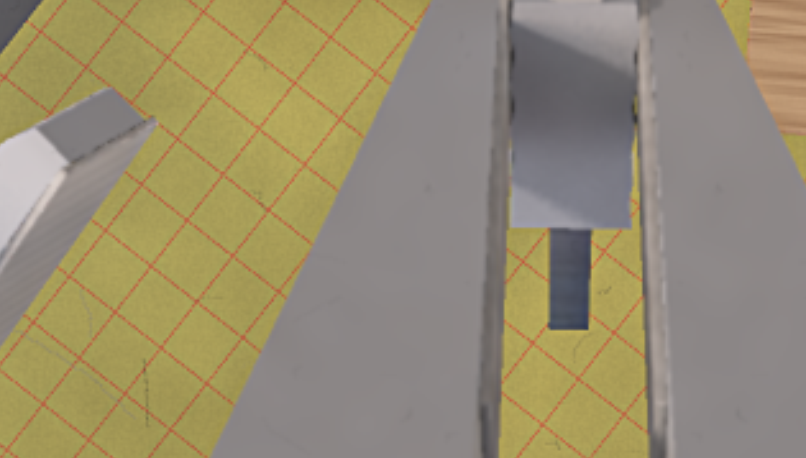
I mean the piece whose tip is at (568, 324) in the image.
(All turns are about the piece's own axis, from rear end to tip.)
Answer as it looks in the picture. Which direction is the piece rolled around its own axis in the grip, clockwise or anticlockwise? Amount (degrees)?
0°
